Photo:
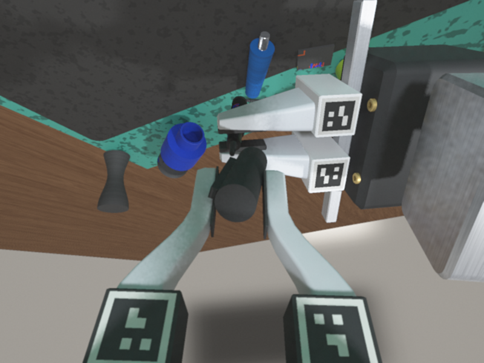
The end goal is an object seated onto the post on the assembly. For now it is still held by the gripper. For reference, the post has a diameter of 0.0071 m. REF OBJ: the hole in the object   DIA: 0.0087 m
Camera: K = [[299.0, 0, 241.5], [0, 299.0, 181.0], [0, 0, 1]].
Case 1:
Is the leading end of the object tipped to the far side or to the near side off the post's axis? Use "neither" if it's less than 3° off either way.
far side
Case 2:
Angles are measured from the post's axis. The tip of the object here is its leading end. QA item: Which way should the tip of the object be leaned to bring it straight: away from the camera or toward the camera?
The tip should be leaned 9° toward the camera.
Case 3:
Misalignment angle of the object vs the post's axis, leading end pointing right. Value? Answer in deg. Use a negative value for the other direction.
8
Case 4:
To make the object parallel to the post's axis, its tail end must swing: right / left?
right
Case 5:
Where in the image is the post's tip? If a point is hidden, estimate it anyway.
[232, 154]
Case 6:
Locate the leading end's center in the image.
[252, 161]
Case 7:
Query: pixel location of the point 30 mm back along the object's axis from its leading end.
[240, 191]
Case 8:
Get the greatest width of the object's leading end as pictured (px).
30 px
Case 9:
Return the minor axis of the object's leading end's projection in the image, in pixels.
28 px
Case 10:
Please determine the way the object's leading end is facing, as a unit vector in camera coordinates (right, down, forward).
[0.16, -0.38, 0.91]
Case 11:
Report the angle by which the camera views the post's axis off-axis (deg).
27°
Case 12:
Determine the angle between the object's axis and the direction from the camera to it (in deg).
20°
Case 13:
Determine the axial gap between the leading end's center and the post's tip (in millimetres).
1.9 mm
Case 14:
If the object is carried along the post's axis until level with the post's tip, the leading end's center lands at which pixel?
[252, 159]
